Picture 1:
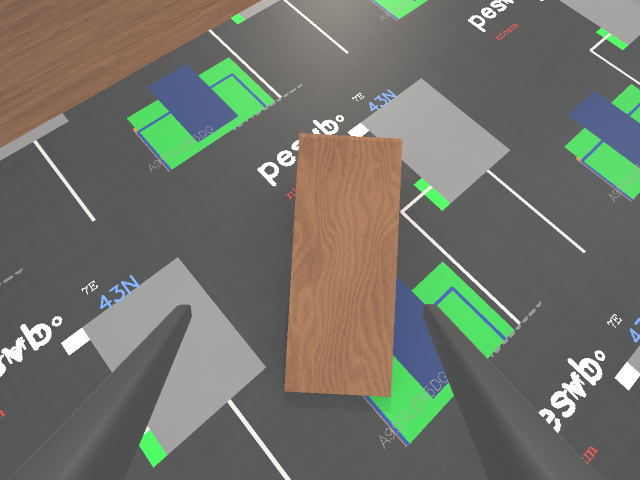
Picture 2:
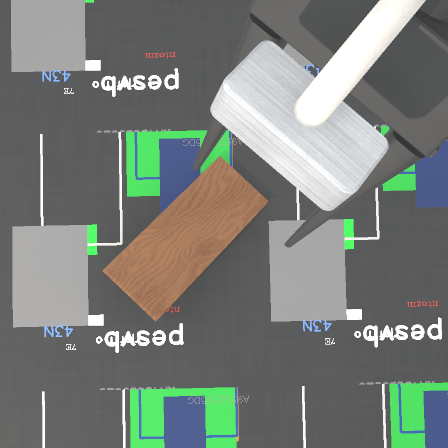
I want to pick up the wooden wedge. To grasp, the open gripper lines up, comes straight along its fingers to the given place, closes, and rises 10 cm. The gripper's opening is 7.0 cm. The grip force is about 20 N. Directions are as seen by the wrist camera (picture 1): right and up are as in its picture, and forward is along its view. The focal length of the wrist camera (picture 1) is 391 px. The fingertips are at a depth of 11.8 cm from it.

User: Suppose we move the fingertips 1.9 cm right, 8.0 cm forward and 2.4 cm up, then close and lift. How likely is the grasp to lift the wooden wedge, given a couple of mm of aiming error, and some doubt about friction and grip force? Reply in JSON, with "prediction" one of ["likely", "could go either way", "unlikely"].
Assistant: {"prediction": "likely"}

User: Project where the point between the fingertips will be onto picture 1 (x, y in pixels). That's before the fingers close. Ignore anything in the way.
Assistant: (350, 234)

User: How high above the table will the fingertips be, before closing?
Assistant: 1.6 cm
